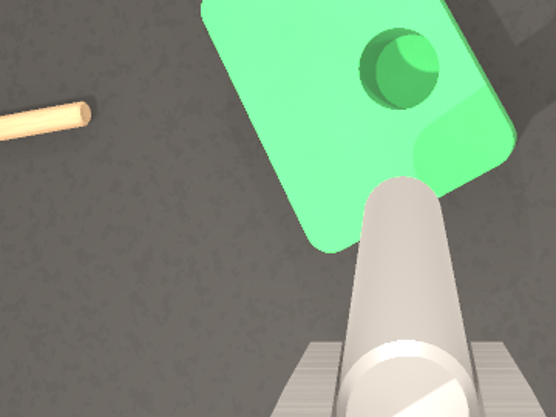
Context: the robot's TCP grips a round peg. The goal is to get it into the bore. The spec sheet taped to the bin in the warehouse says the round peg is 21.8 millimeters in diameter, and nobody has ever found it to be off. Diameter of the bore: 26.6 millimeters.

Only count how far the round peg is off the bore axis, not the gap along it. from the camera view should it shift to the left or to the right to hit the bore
to the left

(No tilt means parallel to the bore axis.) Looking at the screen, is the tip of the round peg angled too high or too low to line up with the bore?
Too high

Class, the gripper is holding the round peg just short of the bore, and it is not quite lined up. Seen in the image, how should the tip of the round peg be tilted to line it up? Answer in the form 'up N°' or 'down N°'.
down 9°

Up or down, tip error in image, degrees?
Up 9°

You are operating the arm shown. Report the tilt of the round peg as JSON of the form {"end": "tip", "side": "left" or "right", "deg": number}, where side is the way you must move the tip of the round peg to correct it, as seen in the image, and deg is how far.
{"end": "tip", "side": "right", "deg": 10}

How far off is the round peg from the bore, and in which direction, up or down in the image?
41.9 mm down

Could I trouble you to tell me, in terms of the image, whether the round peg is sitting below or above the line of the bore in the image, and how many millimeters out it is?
Below, 41.9 mm

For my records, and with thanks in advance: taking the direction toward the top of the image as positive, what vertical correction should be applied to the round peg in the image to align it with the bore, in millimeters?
+41.9 mm
